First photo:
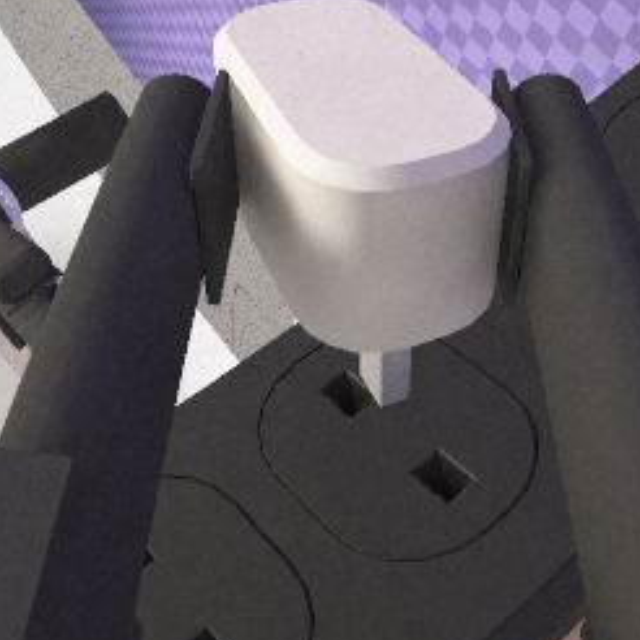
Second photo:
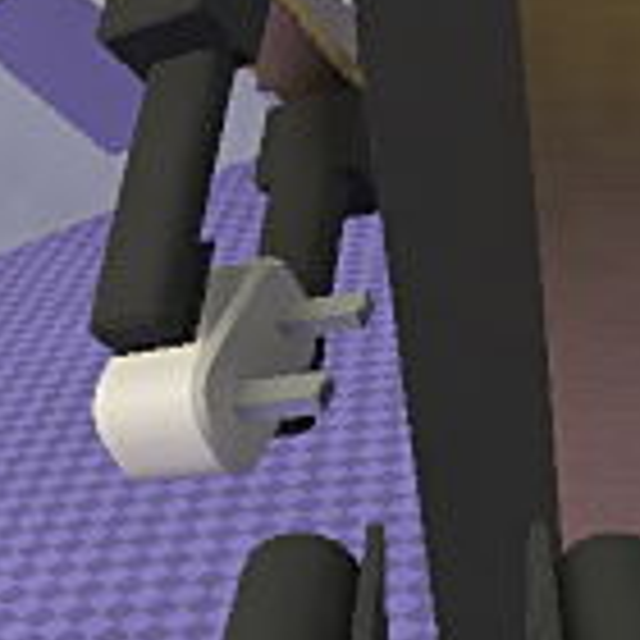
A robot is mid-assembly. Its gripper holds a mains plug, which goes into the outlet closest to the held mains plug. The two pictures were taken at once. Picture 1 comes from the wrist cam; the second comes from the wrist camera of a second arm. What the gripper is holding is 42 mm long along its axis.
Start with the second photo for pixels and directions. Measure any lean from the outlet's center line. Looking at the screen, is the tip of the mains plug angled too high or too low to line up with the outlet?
Too high
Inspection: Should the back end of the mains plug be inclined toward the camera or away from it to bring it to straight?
The back end should be inclined 6° toward the camera.
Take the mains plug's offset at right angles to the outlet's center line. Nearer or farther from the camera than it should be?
nearer
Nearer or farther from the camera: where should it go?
farther
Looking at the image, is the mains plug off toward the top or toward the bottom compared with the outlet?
It's off toward the bottom of the image.
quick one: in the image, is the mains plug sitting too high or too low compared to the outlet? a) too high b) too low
b
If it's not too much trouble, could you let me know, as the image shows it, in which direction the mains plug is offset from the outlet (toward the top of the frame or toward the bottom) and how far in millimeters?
Toward the bottom of the frame, 2 mm
